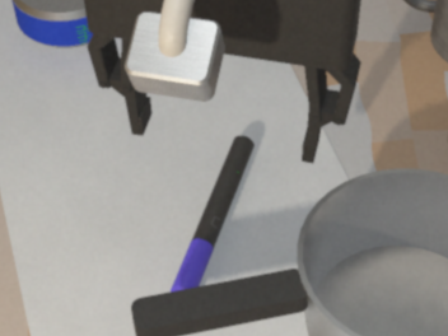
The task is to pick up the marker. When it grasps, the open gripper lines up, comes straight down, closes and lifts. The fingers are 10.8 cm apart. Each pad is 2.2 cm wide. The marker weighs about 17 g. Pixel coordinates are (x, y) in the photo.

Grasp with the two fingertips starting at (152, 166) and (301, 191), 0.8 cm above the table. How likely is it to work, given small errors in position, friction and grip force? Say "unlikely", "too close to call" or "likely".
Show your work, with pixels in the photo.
Way in: clear.
The fingers overlap it by 0.8 cm from their tips.
Width at the pads: 1.6 cm
Once gripped, the pads press on it about 5° from head-on.
Weight: about 17 g
Center of mass: (214, 214), 3.4 cm horizontally from the middle of where it's gripped
The pads can hold that.
Answer: likely
